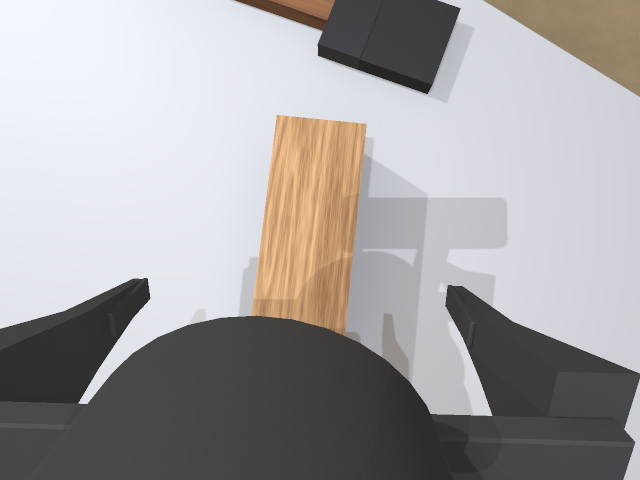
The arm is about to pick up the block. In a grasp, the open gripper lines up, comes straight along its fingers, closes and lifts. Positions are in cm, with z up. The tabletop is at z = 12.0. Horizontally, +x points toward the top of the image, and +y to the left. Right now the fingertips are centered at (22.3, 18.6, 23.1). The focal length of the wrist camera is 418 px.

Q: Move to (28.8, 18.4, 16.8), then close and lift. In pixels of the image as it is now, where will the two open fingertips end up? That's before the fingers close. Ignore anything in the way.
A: (213, 151) and (408, 154)

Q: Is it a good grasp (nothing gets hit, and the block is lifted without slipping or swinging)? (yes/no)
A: no

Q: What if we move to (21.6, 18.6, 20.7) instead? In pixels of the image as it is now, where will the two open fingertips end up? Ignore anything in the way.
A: (175, 307) and (428, 313)

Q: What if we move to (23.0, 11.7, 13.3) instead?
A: (349, 274) and (522, 278)

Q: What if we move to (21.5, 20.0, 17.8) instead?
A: (168, 305) and (381, 310)

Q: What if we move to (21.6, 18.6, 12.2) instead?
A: (229, 298) and (393, 302)

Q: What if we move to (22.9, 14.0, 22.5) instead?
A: (295, 270) and (582, 277)

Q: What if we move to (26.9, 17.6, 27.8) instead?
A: (112, 77) and (548, 82)

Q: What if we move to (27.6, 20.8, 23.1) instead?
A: (91, 130) and (374, 134)
